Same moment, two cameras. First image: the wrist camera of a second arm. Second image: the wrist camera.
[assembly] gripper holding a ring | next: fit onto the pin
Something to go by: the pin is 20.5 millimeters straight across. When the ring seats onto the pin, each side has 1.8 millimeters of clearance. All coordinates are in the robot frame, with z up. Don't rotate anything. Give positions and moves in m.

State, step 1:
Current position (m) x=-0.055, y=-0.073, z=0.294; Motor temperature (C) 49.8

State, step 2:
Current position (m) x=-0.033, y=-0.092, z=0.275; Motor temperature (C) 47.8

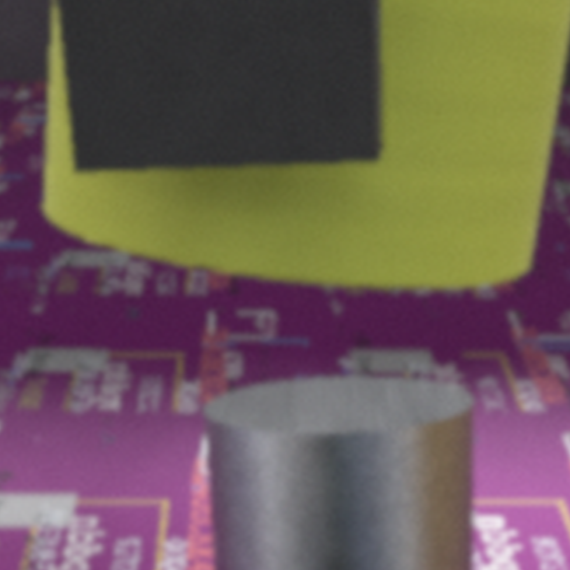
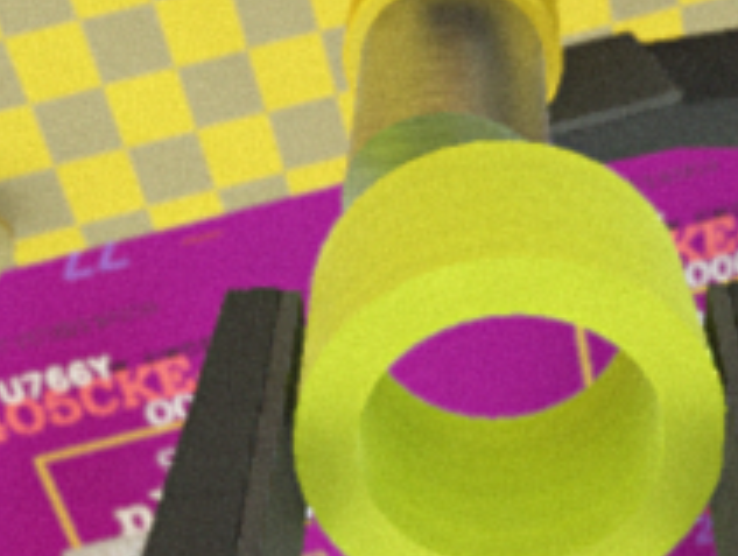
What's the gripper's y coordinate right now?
-0.092
